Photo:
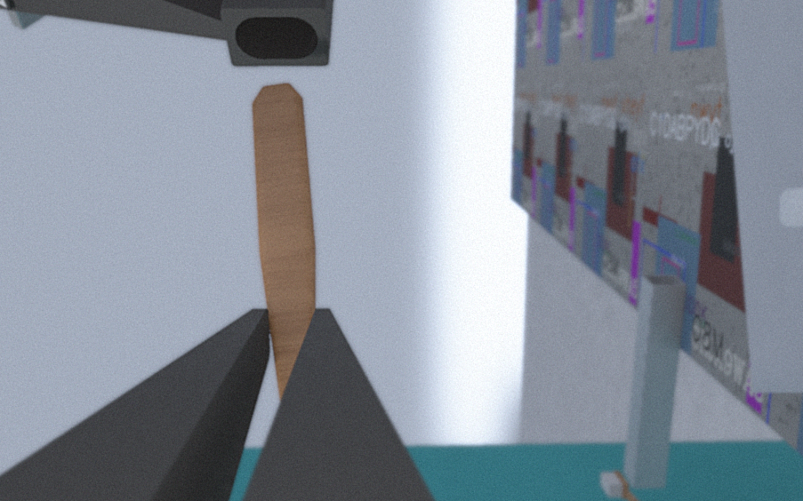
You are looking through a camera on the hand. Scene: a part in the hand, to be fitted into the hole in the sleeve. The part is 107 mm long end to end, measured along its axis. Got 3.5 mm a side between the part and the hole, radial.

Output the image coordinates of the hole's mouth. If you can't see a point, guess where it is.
[276, 38]

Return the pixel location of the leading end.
[276, 87]

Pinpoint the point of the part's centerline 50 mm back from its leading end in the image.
[290, 294]

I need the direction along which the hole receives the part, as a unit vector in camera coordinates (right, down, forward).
[-0.01, -0.79, 0.61]

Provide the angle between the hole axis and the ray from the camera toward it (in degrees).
37°

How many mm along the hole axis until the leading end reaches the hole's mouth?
11 mm

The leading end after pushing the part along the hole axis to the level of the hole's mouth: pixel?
[280, 56]

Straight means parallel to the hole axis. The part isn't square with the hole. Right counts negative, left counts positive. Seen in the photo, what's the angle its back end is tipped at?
-9°

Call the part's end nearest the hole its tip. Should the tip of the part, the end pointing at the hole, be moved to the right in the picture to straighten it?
Yes

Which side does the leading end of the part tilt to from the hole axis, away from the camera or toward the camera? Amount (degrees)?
Toward, 10°

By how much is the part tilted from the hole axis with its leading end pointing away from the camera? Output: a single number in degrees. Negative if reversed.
-10

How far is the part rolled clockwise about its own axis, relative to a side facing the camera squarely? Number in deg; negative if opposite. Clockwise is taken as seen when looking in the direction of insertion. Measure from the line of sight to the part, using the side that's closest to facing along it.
-9

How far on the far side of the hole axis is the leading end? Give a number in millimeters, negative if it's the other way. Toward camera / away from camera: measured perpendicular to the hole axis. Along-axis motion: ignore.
+5

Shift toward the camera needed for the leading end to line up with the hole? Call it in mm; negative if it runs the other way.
+5

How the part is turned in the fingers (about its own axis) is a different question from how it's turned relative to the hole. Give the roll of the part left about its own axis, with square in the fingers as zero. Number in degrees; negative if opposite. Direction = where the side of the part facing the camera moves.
+4

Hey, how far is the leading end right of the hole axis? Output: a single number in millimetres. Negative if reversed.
+1

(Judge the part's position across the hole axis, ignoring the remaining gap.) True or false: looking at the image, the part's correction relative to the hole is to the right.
False
